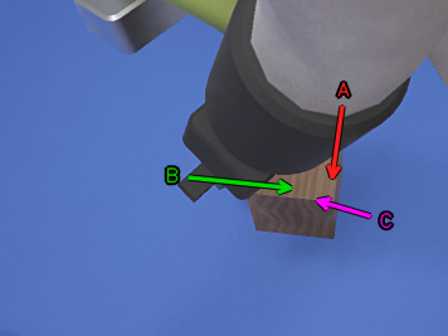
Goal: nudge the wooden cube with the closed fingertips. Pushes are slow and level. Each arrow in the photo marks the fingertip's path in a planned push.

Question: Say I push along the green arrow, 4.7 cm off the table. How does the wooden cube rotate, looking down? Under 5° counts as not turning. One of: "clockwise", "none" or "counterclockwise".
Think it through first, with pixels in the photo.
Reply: The push goes from (189, 177) to (289, 188).
In the photo, it goes mostly right.
The center of mass is at (298, 181). Projected to the push's height, it's at (297, 168).
The push's line passes below the center of mass.
Pushing right, below the center of mass, turns it counterclockwise.
Answer: counterclockwise
